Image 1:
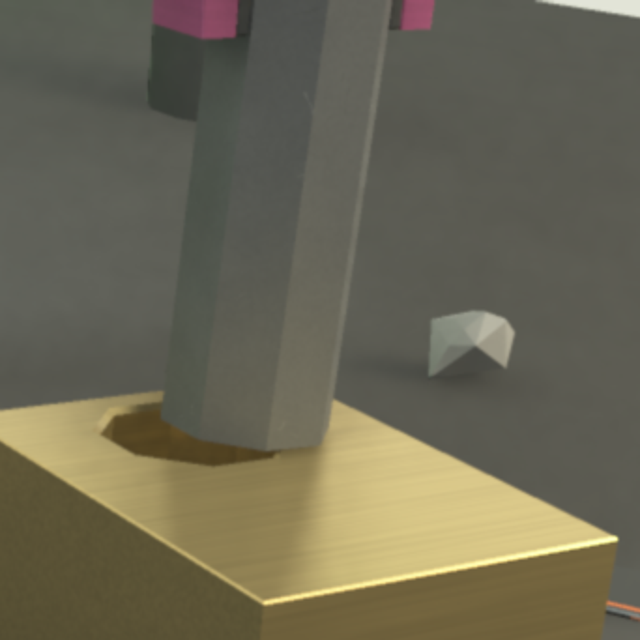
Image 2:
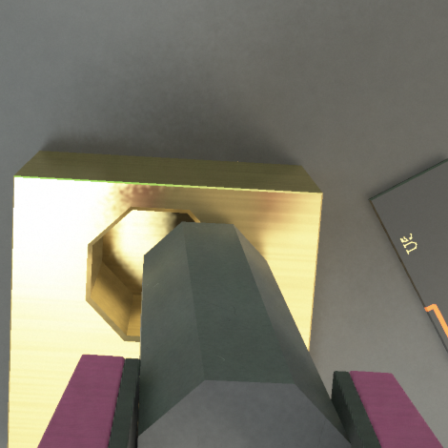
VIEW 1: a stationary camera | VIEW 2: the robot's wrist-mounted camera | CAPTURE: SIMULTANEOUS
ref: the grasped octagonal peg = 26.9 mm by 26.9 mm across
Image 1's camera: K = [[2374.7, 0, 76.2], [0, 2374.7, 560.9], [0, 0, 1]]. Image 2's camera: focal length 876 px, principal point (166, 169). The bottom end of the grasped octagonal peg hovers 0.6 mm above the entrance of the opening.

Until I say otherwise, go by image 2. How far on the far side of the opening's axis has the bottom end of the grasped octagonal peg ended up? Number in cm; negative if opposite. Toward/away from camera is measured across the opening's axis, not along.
0.11
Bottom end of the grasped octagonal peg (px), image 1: (245, 422)
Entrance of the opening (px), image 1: (191, 432)
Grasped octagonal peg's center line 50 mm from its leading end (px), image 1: (285, 125)
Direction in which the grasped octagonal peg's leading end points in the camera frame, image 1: [-0.10, 0.93, 0.35]
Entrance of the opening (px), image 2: (156, 276)
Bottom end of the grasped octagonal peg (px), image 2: (203, 282)
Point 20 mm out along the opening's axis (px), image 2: (153, 306)
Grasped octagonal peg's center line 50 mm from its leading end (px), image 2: (222, 376)
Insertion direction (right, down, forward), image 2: [0.02, -0.18, 0.98]
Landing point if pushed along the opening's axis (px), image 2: (203, 281)
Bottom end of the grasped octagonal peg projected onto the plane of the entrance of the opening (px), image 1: (244, 426)

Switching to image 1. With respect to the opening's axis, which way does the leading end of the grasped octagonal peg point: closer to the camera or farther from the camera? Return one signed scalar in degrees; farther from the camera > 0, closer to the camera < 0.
-1
